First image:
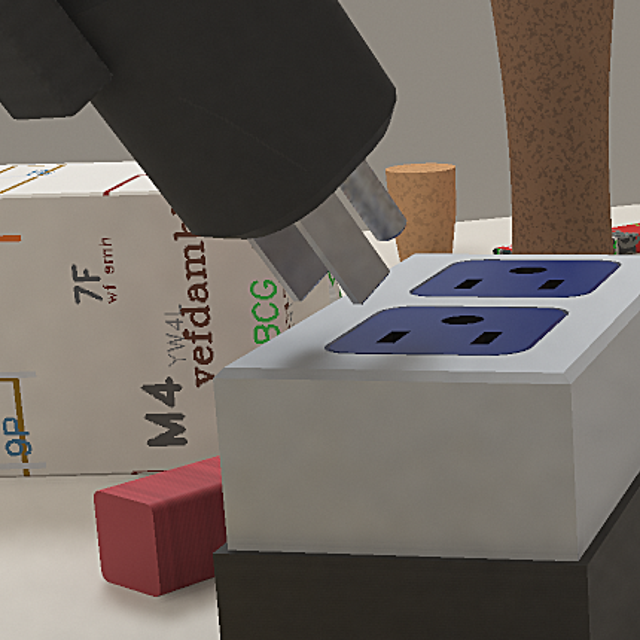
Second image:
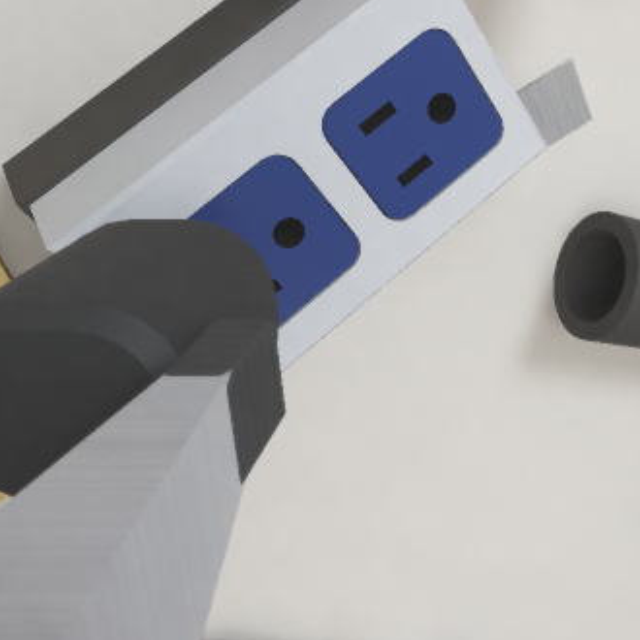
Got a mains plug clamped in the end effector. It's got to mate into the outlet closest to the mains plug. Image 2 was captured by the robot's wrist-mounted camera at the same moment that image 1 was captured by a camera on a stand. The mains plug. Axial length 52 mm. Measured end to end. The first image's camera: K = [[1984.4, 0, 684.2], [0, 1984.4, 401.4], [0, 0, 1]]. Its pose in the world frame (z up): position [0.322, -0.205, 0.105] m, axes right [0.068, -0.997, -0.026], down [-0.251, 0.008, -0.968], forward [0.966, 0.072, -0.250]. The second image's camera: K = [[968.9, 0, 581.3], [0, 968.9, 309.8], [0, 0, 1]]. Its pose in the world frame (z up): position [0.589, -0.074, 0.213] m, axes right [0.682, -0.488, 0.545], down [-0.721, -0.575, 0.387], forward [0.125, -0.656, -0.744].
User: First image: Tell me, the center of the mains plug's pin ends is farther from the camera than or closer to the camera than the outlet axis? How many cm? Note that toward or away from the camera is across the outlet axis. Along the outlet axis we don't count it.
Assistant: closer, 0.4 cm
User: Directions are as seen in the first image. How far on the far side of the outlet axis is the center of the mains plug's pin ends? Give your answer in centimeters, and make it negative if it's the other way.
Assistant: -0.4
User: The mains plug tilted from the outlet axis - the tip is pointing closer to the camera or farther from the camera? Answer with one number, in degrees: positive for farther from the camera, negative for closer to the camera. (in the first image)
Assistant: 19.0
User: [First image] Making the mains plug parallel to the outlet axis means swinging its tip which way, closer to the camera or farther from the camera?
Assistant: closer
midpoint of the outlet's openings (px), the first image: (450, 329)
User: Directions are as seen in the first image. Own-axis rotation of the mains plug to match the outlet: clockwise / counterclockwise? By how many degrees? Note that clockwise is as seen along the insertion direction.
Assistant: counterclockwise, 31.4°
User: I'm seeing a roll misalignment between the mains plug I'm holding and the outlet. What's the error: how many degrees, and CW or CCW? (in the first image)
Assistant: 31.4° CW
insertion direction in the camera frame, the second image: [-0.55, -0.39, 0.74]
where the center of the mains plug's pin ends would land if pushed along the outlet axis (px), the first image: (371, 339)
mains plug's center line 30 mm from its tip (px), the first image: (234, 77)
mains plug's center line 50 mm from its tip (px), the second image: (63, 407)
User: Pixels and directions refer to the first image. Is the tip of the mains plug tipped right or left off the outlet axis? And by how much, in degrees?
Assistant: right, 28.1°
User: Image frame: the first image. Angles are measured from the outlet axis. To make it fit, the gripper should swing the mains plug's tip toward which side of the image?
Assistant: Left
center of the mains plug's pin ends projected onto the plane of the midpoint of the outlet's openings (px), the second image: (199, 244)
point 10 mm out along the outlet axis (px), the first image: (446, 255)
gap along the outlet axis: 1.0 cm
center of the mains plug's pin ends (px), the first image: (366, 261)
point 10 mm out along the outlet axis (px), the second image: (280, 274)
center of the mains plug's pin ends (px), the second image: (215, 266)
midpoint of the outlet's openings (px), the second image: (263, 254)
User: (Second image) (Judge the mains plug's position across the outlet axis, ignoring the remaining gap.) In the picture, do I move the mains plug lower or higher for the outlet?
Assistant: Move it lower in the picture.
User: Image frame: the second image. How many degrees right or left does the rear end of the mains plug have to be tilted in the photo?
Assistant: 32.8° right.
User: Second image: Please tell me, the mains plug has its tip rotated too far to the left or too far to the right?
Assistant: Too far to the right.
